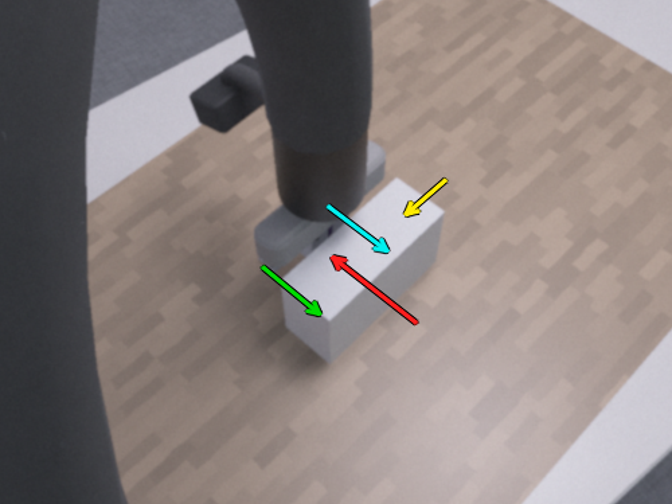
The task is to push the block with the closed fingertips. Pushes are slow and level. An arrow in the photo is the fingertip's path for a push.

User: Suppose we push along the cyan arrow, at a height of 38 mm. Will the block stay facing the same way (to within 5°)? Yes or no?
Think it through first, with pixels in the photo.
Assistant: The push goes from (328, 206) to (386, 250).
In the photo, it goes mostly right.
The center of mass is at (363, 270). Projected to the push's height, it's at (364, 265).
The push's line passes above the center of mass.
Pushing right, above the center of mass, turns it clockwise.
Answer: No
